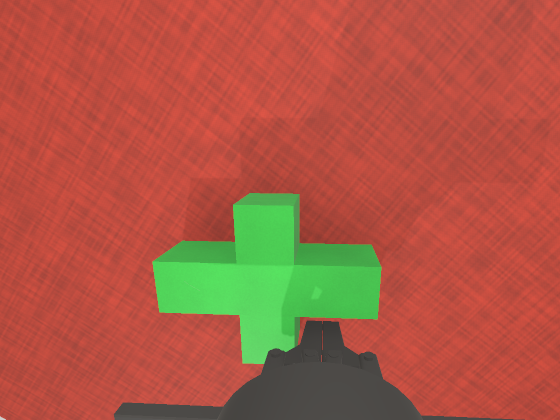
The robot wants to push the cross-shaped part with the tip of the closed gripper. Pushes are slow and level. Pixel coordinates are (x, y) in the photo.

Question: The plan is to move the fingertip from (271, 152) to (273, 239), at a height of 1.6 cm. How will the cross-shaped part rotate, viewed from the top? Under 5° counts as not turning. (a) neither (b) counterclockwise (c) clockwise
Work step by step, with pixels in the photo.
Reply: In the photo, it goes mostly down.
The center of mass is at (271, 276).
The push's line passes through the center of mass.
Pushing down, through the center of mass, slides it with almost no turn.
Answer: a
